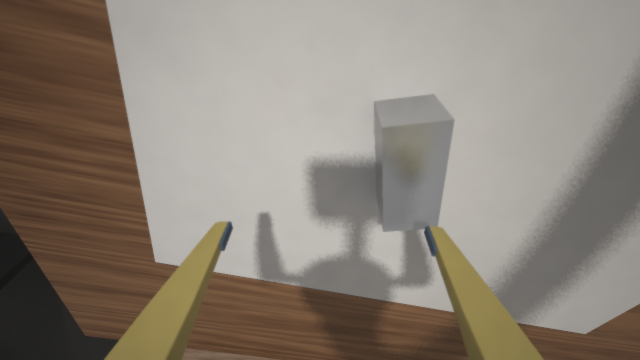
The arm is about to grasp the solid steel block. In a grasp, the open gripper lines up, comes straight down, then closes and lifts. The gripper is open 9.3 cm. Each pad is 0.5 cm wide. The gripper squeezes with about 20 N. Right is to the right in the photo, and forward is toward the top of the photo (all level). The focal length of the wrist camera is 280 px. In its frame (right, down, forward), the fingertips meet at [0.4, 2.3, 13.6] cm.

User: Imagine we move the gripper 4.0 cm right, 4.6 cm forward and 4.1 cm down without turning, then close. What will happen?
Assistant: It slips out as the fingers close.

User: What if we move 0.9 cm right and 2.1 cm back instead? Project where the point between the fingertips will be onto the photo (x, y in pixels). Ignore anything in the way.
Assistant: [343, 254]

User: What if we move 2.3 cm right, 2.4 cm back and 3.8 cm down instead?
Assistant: [363, 209]

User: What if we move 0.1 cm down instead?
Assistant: [327, 224]
